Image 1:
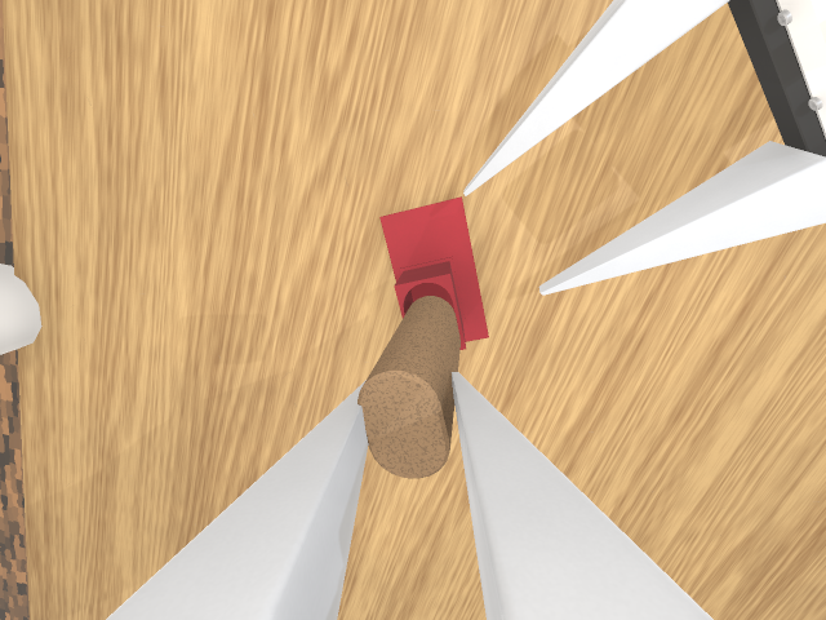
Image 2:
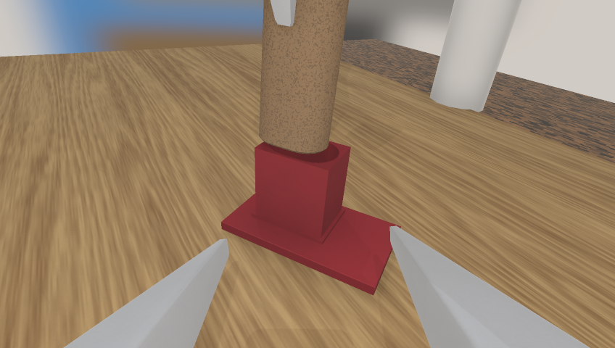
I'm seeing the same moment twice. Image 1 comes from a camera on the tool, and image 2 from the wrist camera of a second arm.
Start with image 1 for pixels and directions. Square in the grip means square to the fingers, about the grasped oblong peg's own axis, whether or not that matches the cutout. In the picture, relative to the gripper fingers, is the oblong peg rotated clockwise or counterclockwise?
It's rotated counterclockwise.

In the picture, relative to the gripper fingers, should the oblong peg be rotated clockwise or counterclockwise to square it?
It should be rotated clockwise.

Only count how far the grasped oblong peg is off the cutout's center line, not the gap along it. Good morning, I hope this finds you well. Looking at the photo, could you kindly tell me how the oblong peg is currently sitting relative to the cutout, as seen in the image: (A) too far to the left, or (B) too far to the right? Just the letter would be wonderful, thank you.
B

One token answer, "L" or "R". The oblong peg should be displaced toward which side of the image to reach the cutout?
L

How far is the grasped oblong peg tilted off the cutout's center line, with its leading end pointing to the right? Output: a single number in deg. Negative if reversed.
4.0

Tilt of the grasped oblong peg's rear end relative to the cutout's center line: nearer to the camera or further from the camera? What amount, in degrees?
1.3° further

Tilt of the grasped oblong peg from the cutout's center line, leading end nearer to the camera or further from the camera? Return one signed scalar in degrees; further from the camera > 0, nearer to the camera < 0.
-1.3

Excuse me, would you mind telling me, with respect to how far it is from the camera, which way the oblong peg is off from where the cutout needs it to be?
Too far from the camera

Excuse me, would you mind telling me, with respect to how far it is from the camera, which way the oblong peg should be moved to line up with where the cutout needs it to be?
Nearer the camera
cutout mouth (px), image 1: [430, 318]
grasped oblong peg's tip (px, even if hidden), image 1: [433, 329]
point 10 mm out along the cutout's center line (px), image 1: [429, 323]
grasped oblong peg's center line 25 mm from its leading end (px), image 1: [428, 348]
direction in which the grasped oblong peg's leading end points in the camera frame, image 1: [0.16, -0.29, 0.94]
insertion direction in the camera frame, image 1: [0.09, -0.28, 0.96]
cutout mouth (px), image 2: [303, 147]
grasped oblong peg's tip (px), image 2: [293, 141]
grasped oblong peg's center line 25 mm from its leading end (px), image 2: [297, 96]
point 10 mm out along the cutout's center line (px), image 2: [304, 130]
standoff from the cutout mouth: 1.9 mm
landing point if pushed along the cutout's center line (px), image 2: [293, 144]
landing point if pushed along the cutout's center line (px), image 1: [434, 328]

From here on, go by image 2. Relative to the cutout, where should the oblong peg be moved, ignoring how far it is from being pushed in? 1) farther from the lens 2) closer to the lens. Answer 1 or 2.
2

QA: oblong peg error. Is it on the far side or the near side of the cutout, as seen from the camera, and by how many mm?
Far side, 2.6 mm
